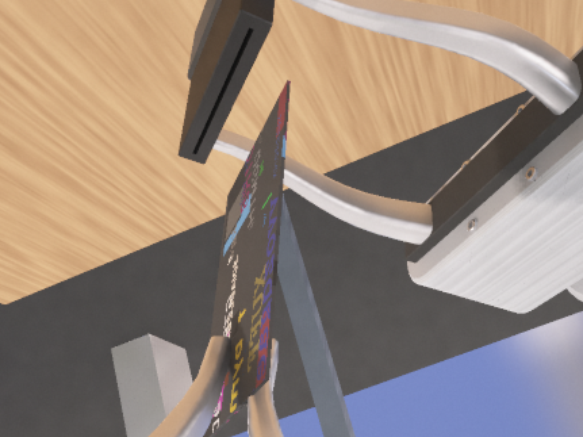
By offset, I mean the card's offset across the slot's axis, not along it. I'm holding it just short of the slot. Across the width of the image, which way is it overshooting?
To the right.
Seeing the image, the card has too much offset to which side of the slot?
The right
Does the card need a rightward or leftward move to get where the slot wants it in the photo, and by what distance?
Leftward, 11.9 mm
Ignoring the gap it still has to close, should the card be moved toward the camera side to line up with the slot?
Yes
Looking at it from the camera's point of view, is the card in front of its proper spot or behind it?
behind
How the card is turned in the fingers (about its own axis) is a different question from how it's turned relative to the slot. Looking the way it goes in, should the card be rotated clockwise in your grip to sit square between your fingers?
No
